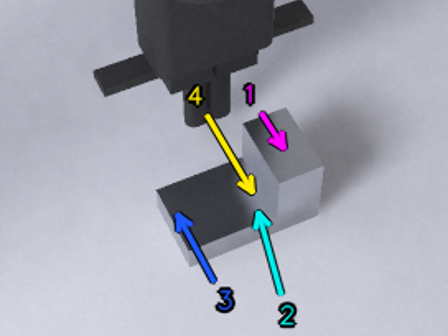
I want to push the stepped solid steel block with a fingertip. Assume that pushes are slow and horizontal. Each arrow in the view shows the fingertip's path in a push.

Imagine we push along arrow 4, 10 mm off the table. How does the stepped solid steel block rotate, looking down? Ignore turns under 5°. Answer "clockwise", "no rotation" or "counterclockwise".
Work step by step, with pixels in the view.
The push goes from (207, 116) to (252, 191).
In the view, it goes mostly down.
The center of mass is at (254, 187). Projected to the push's height, it's at (253, 194).
The push's line passes through the center of mass.
Pushing down, through the center of mass, slides it with almost no turn.
Answer: no rotation
